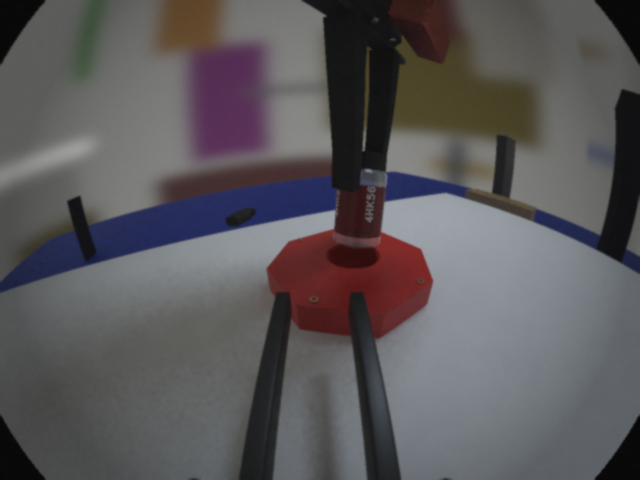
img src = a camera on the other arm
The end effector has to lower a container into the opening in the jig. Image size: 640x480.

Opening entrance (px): (353, 254)
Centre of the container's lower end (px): (356, 242)
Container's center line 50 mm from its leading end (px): (362, 177)
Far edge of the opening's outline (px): (353, 244)
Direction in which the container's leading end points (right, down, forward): [-0.06, 0.96, 0.27]
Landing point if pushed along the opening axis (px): (356, 250)

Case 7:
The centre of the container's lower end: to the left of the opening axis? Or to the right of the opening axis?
Right

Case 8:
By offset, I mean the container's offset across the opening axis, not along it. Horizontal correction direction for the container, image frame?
left

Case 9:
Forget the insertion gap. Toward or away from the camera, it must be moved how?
Toward the camera

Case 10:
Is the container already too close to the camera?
No

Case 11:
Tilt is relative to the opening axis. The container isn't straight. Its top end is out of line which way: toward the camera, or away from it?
away

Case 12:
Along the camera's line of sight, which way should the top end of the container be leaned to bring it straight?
Toward the camera

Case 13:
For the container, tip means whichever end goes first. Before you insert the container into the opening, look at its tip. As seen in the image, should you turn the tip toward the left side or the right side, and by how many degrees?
The right side, 4.2 degrees

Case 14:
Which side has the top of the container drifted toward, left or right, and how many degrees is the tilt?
Right, 4.2°
